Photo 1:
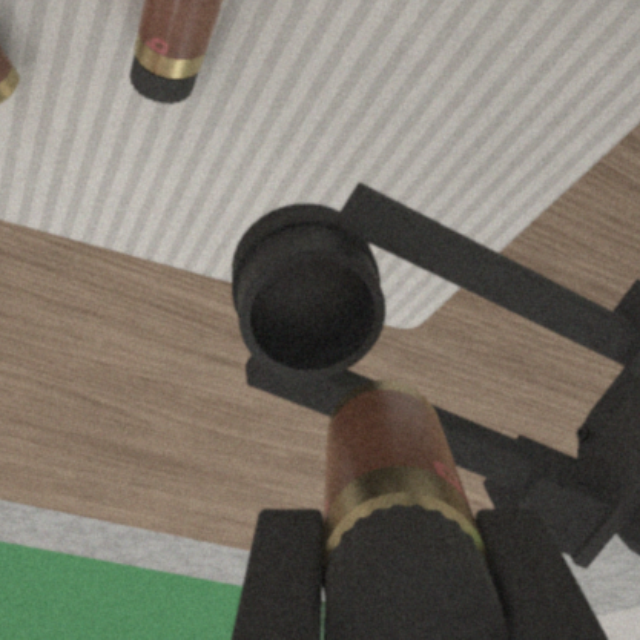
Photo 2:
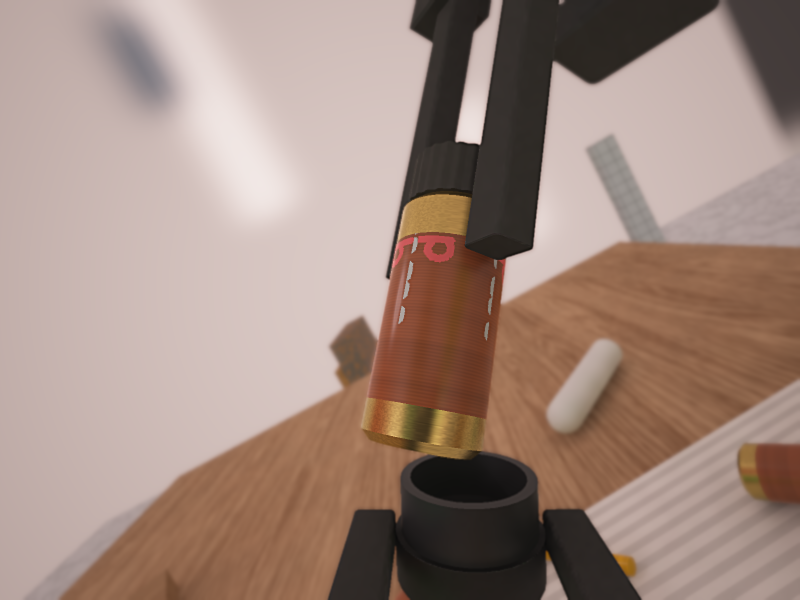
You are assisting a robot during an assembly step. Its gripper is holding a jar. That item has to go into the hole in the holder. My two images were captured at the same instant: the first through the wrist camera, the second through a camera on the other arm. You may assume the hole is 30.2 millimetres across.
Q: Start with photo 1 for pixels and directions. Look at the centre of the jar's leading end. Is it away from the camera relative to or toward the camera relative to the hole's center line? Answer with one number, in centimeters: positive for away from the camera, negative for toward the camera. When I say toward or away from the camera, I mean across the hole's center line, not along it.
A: 2.5

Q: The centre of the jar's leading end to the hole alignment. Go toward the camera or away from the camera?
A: toward

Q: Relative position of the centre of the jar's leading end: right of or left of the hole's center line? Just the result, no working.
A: right

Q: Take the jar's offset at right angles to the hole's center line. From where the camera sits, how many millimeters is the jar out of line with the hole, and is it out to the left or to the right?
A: 9 mm, to the right

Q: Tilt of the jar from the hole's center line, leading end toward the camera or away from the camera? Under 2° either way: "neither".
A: away

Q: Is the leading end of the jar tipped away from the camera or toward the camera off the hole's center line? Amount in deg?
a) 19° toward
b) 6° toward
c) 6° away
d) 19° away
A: d
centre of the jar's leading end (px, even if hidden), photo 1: (383, 432)
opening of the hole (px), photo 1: (313, 316)
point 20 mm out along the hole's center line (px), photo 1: (324, 367)
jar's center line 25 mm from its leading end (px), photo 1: (391, 486)
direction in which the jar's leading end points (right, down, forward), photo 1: [0.04, -0.02, 1.00]
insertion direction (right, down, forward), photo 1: [-0.12, -0.32, 0.94]
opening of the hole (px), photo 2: (467, 475)
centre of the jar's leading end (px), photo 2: (419, 448)
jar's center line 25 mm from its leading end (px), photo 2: (438, 332)
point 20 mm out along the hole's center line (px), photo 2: (465, 398)
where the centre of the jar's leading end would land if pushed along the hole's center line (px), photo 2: (421, 523)
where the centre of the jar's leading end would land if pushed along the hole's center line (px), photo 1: (370, 389)

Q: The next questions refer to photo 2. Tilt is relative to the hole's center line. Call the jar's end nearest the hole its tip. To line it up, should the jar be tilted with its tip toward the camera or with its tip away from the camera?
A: Tilt it 17° with its tip away from the camera.

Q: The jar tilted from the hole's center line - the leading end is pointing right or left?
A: left
